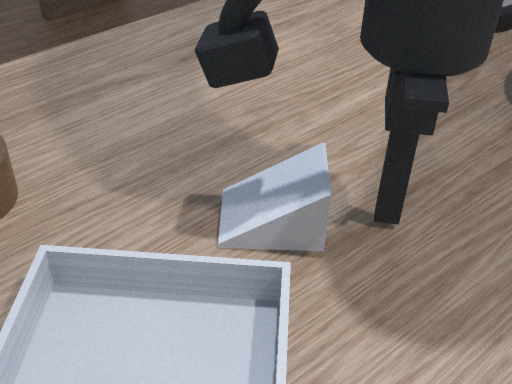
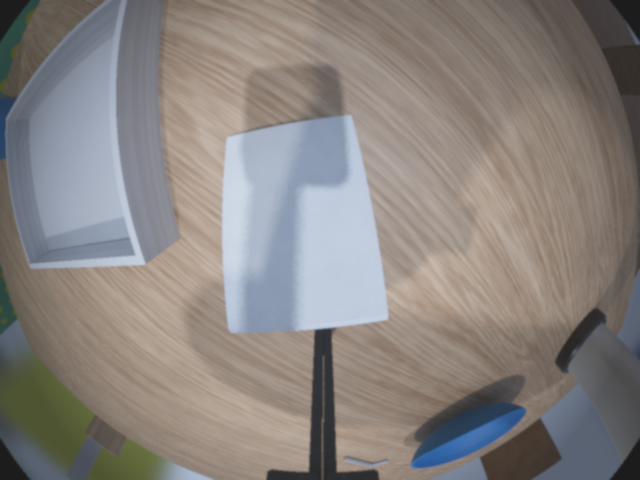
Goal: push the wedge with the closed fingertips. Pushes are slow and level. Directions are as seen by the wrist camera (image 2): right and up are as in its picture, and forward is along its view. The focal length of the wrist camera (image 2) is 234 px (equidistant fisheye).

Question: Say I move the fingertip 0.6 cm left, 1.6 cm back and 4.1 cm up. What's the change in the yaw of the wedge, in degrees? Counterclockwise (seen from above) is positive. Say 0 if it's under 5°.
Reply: 0
